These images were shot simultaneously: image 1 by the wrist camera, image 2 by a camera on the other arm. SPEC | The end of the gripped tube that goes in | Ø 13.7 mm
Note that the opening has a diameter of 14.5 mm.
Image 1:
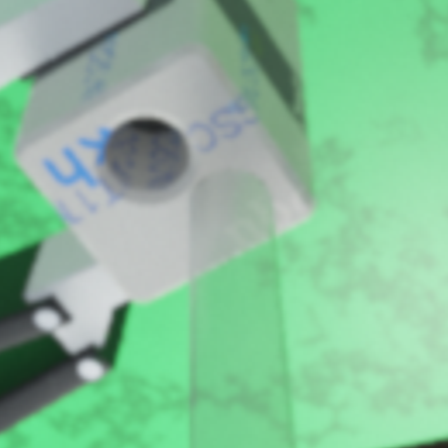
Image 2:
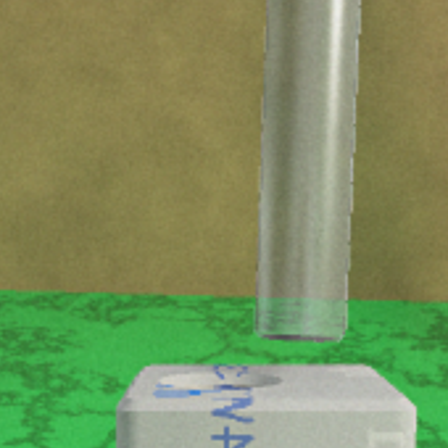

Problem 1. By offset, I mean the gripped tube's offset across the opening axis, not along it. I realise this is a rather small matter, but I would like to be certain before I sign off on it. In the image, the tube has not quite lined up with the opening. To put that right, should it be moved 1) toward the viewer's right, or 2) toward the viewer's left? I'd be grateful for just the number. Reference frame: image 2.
2
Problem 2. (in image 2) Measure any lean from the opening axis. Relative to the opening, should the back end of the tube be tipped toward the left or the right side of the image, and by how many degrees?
Toward the left side, 2 degrees
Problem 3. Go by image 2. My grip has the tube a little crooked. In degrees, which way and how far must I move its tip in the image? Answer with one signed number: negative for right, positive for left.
-2°
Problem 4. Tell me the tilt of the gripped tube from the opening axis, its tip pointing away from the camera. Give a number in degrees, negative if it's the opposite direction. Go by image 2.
-1
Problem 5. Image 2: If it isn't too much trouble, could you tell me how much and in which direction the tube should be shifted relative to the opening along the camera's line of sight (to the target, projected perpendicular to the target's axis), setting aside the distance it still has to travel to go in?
9.5 mm toward the camera
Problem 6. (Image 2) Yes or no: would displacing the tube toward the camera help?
Yes
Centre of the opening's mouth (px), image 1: (146, 159)
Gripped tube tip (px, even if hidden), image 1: (230, 202)
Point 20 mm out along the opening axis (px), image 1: (138, 224)
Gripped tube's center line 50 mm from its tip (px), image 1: (240, 404)
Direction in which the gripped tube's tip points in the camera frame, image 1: [-0.02, -0.56, 0.83]
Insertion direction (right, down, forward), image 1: [0.01, -0.54, 0.84]
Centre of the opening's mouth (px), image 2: (221, 380)
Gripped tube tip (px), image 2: (299, 338)
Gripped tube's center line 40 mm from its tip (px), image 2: (310, 67)
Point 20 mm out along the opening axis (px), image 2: (221, 238)
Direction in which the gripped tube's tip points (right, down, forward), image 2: [-0.03, 1.00, 0.08]
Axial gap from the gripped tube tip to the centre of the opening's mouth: 5.1 mm
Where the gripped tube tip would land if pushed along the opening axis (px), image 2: (299, 372)
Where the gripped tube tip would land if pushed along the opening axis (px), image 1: (230, 186)
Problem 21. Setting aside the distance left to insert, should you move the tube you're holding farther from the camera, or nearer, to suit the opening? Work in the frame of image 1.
Nearer
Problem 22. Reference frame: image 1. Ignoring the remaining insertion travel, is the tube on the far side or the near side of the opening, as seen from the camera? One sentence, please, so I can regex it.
It is on the far side.
